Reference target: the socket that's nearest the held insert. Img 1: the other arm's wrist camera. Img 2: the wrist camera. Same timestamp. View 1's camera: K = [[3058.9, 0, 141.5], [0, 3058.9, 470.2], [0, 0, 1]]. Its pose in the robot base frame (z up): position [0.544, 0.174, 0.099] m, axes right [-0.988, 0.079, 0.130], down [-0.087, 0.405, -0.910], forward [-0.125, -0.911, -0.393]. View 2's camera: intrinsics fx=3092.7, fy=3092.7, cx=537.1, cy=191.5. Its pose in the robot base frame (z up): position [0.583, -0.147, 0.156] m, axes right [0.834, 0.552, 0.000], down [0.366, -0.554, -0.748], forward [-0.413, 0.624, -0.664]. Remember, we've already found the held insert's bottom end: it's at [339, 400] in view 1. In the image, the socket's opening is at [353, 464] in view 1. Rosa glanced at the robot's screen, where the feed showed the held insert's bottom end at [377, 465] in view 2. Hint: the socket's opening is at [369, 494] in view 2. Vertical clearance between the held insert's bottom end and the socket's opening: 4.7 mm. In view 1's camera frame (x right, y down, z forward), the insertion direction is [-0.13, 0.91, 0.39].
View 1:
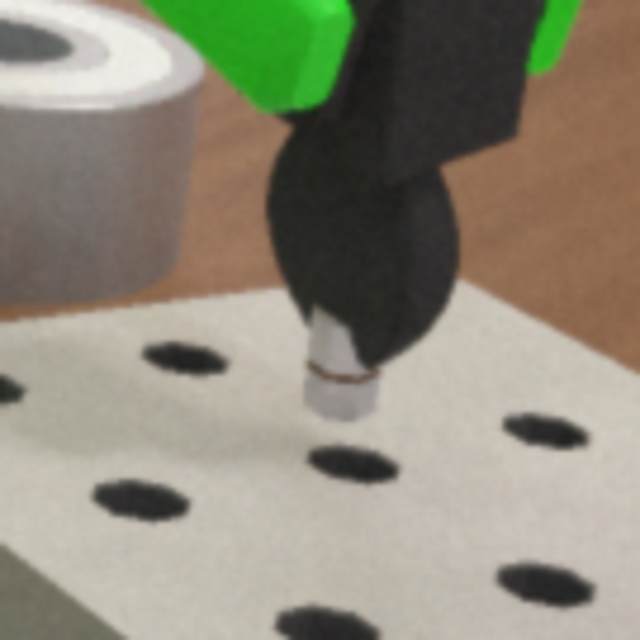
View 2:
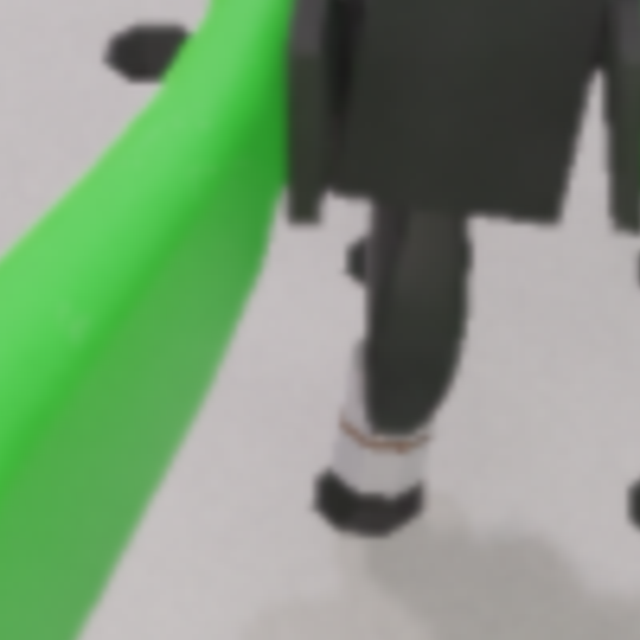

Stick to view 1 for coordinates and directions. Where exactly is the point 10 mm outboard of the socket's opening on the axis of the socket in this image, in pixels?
[374, 343]
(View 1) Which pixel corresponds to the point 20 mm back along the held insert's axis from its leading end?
[367, 175]
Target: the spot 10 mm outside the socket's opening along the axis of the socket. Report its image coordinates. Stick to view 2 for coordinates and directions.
[363, 384]
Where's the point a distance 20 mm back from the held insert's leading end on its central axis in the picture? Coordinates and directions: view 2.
[429, 207]
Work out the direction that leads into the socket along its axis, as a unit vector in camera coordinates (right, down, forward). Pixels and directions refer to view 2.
[0.00, 0.75, 0.66]
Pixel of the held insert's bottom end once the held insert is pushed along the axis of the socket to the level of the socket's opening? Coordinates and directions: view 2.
[379, 516]
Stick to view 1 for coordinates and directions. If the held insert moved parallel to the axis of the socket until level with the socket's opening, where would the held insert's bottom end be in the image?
[330, 456]
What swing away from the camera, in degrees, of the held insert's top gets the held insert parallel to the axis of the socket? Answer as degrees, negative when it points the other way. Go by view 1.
13
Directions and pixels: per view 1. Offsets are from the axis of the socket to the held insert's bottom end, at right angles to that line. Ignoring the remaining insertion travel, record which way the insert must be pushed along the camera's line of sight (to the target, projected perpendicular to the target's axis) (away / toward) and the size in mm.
Toward, 0.8 mm
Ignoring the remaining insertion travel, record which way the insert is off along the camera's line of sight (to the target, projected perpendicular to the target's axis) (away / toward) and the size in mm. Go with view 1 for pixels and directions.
Away, 0.8 mm
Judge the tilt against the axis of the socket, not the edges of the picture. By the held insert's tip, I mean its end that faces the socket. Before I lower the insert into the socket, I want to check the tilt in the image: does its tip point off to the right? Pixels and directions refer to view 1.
Yes
